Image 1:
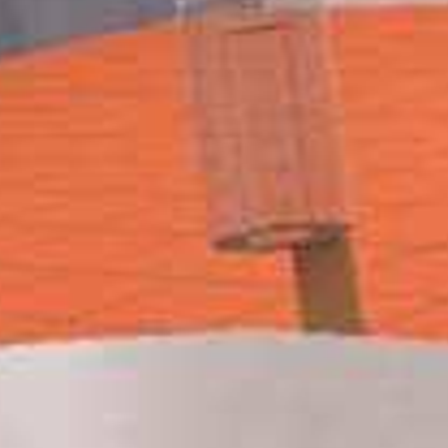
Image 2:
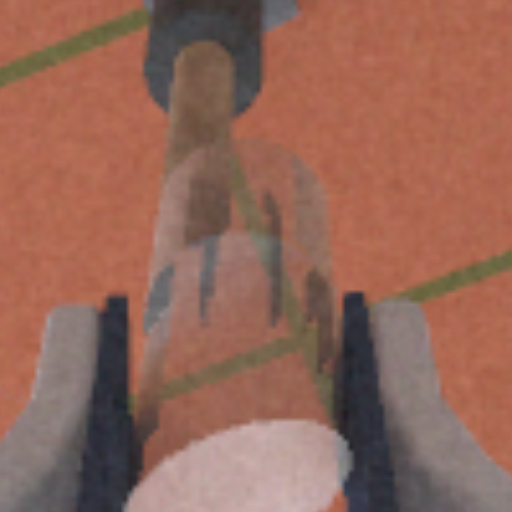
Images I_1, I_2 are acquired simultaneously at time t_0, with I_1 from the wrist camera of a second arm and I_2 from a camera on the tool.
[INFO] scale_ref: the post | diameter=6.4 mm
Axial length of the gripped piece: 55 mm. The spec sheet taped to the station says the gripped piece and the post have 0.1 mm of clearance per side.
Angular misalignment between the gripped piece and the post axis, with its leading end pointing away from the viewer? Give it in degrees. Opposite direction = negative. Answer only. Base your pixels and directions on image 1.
-1

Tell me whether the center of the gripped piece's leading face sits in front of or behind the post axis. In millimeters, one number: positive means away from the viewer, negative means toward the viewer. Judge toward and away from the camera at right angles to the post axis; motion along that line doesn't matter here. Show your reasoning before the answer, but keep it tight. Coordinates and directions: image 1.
Image 1: leading end at [281, 237], post at [321, 240]
Image 2: leading end at [243, 219], post at [194, 213]
Let g be the gap along the axis, d the offset away from image 1's camera, and s the offset to the right in image 1
s ≈ -4.0 mm
In image 1 it looks 0.8 mm out along the axis: 0.98 g + 0.19 d = 0.8
In image 2 it looks 0.2 mm out along the axis: 0.32 g + 0.9 d - 0.31 s = 0.2
Solving: g = 1.1 mm, d = -1.6 mm
Answer: -1.6

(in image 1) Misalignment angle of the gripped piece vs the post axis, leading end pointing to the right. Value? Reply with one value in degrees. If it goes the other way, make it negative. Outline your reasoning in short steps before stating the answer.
Leading end at [281, 237]
20 mm back along its center line: [254, 39]
If it were straight, that would be at [254, 39]
The difference has a component of 0.8 px to the right
At about 9.89 px/mm, that's 0.8 / 9.89 = 0.1 mm
Its tail end leans asin(0.1 / 20) = 0° that way
Answer: 0
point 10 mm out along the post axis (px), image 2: [192, 251]
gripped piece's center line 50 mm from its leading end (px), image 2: [235, 461]
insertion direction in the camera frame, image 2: [0.04, -0.43, 0.90]
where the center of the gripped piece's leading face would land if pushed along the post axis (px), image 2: [243, 215]
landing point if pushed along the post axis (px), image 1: [282, 248]
